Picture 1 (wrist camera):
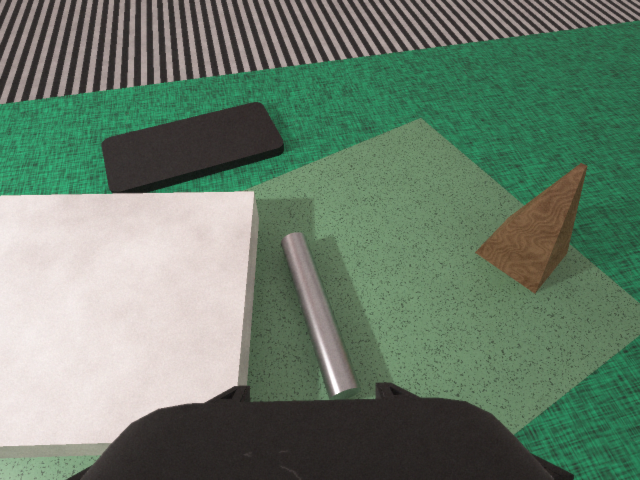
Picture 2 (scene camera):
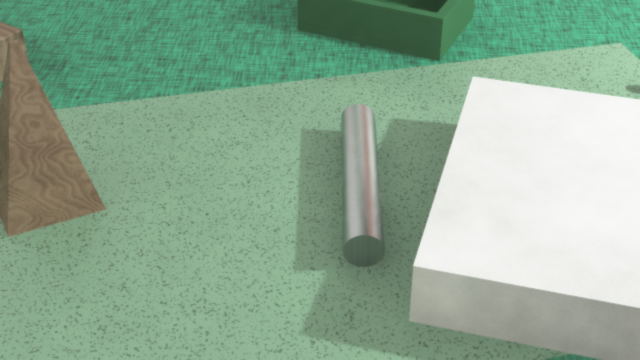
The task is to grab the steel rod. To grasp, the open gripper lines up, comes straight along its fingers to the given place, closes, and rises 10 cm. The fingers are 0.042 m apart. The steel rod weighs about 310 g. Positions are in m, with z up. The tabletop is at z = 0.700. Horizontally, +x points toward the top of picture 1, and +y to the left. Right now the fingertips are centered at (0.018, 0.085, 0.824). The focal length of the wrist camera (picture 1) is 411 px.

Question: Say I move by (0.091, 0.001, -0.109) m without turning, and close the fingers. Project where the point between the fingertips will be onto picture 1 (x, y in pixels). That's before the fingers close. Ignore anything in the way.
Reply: (313, 305)

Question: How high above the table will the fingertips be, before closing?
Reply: 0.015 m

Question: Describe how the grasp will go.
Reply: It's held firmly, and lifts cleanly.
